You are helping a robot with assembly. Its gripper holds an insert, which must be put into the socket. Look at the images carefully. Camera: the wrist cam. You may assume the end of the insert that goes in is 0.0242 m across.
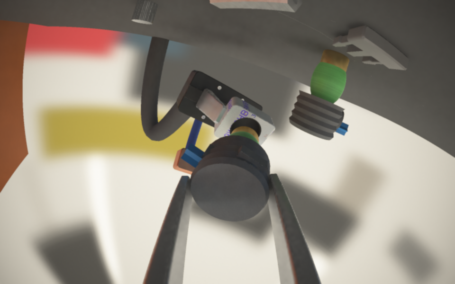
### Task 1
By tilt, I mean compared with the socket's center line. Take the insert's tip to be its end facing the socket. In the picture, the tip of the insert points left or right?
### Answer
right

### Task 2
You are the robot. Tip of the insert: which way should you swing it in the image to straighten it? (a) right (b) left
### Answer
b

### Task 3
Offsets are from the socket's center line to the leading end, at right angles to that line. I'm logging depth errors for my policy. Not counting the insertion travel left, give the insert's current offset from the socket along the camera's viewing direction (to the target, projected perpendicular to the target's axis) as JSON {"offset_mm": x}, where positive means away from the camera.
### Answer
{"offset_mm": 2.7}

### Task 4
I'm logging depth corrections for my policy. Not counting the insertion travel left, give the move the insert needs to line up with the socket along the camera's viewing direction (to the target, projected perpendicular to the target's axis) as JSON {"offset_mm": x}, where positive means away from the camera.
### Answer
{"offset_mm": -2.7}

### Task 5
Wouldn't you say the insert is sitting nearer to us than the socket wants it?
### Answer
No

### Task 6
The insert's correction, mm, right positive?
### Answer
1.9 mm

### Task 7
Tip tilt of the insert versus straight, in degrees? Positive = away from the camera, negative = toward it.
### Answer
+14°

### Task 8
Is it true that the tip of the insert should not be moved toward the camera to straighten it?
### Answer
No
